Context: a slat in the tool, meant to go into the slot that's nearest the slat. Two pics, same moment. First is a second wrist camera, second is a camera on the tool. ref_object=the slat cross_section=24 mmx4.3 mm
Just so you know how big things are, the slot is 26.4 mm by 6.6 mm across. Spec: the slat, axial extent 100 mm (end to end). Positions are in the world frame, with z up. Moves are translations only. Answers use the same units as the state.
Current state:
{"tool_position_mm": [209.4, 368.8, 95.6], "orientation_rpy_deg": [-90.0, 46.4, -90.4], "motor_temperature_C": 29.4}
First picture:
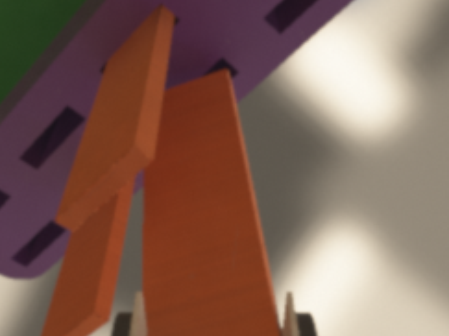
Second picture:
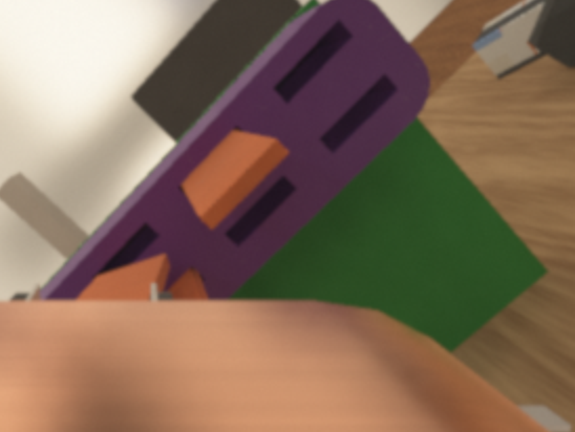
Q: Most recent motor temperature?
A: 29.4 C
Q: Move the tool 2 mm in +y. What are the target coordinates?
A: [209.4, 370.8, 95.6]
